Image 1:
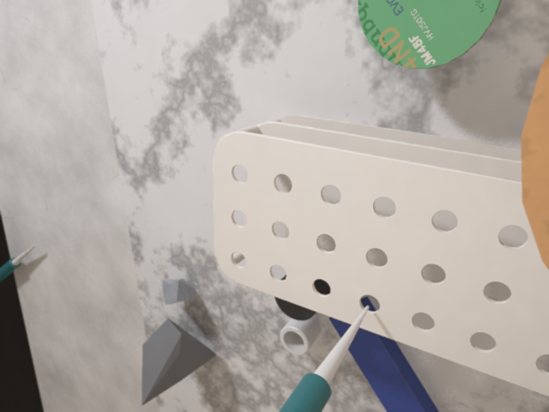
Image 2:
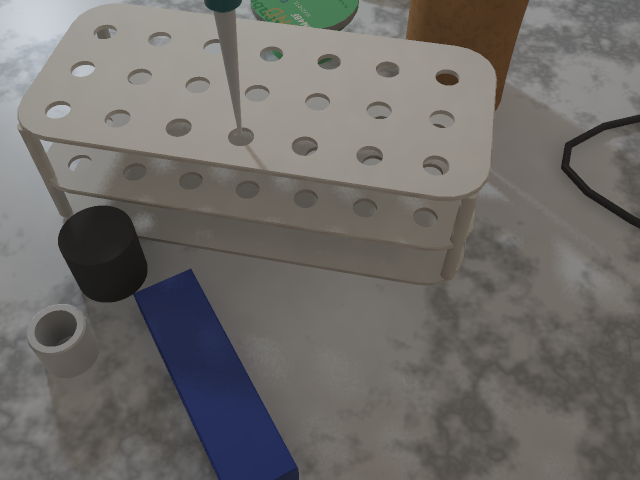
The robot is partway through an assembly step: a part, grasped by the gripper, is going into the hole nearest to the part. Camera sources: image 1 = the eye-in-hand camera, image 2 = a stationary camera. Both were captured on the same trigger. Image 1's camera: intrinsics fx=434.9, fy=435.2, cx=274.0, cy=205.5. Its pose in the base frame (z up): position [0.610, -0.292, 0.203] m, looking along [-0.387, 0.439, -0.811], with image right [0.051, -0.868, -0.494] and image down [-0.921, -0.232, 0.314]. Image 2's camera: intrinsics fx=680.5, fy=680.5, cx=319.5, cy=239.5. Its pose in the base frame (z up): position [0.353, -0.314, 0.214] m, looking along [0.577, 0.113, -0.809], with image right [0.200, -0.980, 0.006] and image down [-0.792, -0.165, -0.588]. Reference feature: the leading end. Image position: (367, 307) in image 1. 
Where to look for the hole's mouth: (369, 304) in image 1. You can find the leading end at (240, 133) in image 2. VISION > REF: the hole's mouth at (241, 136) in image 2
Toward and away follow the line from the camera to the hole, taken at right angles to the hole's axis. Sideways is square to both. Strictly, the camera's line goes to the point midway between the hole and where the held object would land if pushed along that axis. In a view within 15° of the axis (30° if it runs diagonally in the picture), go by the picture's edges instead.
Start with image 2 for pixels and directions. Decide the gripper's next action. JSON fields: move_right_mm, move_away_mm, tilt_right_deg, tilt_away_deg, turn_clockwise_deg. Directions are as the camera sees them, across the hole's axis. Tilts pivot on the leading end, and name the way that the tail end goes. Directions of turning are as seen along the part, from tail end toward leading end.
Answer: {"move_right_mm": 0.2, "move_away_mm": 0.3, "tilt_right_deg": 0, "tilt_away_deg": 0, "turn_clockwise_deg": 0}
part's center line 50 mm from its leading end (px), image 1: (316, 386)
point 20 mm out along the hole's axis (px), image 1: (352, 330)
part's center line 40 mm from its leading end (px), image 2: (227, 32)
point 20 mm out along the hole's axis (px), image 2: (235, 90)
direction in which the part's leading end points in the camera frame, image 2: [0.00, 0.59, 0.81]
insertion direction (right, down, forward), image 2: [-0.01, 0.59, 0.81]
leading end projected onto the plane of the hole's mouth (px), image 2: (240, 137)
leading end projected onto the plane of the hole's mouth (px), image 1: (369, 304)
